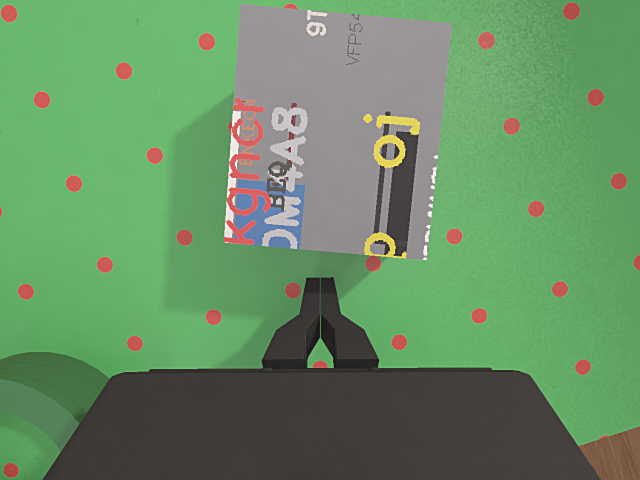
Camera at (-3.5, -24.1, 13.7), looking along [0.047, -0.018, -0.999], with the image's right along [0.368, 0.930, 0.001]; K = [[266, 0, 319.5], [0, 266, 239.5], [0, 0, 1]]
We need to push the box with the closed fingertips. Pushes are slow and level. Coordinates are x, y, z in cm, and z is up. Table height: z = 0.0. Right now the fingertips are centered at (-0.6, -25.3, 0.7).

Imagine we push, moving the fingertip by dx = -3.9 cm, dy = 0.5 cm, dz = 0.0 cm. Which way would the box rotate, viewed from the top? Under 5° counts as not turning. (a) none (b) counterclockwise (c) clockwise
c

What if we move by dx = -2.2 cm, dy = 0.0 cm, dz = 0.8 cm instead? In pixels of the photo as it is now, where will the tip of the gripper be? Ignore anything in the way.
(302, 249)

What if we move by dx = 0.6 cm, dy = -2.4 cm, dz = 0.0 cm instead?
(278, 317)
